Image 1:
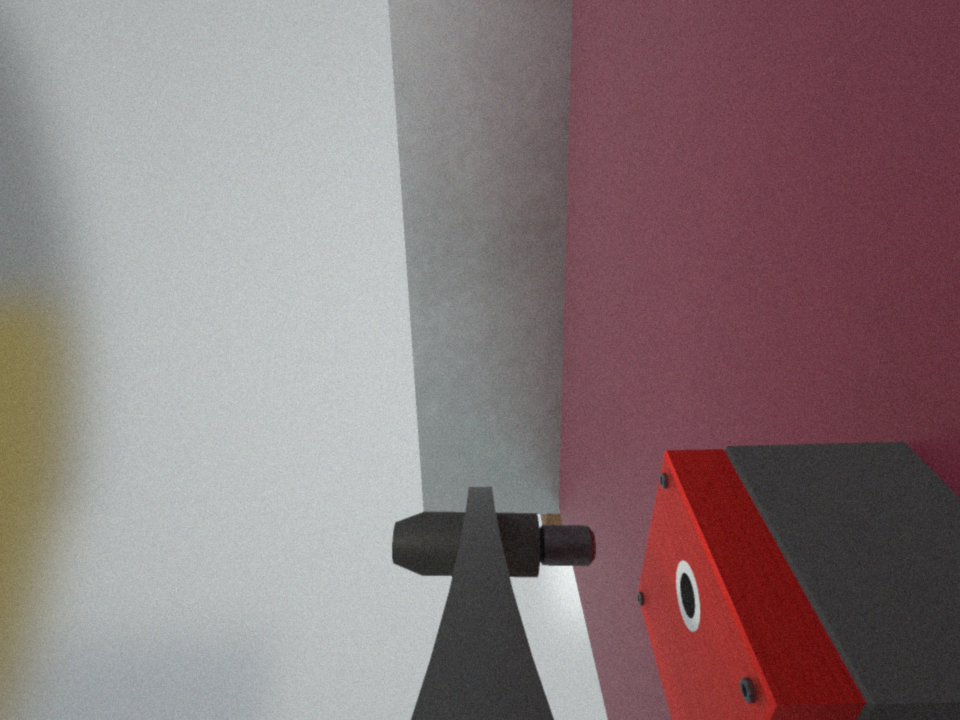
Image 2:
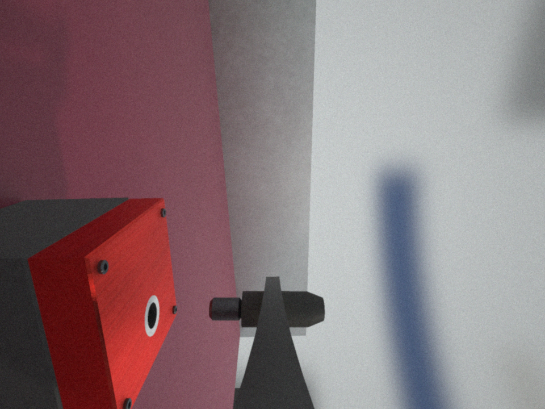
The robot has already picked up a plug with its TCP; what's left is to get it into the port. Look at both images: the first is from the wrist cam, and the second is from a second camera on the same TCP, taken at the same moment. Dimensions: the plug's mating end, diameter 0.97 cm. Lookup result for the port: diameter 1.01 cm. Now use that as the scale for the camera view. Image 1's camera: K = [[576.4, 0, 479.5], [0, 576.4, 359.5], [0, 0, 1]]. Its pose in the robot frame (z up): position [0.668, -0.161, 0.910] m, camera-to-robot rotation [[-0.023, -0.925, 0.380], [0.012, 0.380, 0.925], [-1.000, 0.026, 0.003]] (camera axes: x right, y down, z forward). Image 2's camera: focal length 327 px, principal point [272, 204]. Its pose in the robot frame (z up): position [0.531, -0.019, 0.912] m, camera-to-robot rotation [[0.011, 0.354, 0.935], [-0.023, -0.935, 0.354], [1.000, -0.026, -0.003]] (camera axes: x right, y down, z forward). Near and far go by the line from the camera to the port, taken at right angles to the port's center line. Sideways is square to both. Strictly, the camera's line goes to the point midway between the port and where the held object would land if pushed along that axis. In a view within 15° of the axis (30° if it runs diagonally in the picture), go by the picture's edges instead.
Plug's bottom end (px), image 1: [593, 545]
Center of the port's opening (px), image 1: [687, 595]
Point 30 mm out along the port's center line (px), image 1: [560, 598]
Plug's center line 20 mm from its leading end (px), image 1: [512, 544]
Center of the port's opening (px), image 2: [152, 315]
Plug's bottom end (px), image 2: [210, 308]
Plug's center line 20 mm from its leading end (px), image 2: [256, 308]
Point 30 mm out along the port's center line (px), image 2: [227, 313]
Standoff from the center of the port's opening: 21 mm
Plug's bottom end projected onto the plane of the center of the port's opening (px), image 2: [162, 310]
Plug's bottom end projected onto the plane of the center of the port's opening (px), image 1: [676, 543]
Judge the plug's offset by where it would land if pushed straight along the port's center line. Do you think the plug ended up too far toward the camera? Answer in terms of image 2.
No
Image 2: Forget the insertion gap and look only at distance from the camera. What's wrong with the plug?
Too far from the camera.
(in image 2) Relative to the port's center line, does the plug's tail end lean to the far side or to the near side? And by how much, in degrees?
Far side, 2°
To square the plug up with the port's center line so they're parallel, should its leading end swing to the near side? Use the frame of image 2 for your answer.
No
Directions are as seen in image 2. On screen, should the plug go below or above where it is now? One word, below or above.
below
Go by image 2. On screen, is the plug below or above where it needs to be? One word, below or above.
above
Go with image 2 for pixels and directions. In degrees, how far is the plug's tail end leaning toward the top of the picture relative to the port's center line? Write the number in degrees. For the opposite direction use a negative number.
-1
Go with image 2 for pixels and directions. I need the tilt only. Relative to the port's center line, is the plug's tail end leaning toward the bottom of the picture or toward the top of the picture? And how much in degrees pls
Down, 1°
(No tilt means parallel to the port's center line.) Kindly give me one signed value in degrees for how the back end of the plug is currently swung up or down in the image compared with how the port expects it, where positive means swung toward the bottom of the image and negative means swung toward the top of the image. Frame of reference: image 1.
-2°
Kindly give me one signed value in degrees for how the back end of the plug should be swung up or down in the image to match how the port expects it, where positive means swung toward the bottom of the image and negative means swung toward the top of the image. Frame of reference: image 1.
+2°
